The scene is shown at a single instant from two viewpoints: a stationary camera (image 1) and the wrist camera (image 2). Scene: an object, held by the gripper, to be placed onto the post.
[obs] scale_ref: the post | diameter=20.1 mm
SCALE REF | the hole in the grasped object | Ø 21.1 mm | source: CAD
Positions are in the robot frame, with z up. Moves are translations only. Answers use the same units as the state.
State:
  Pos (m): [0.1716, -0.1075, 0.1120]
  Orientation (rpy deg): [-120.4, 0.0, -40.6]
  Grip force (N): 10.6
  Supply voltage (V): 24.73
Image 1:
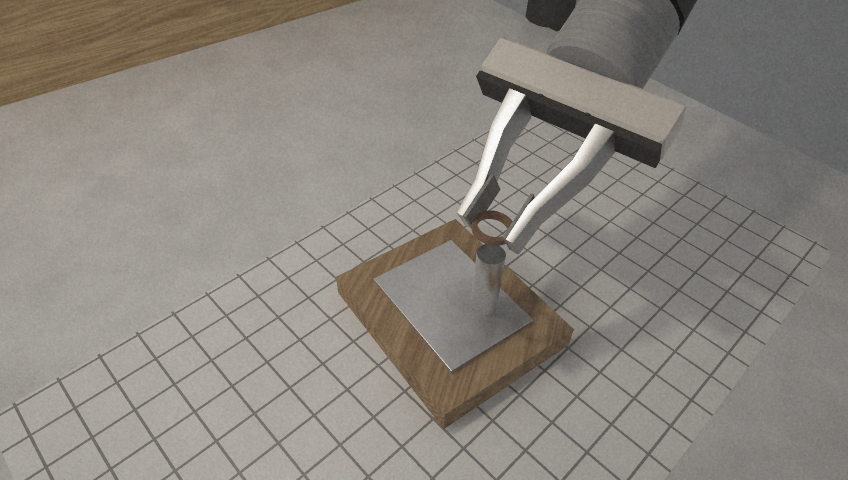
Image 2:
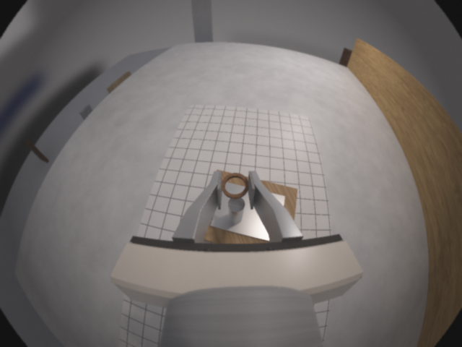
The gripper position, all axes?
[0.1716, -0.1075, 0.1120]

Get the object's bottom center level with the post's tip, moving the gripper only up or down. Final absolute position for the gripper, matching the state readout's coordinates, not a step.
[0.1716, -0.1075, 0.0826]
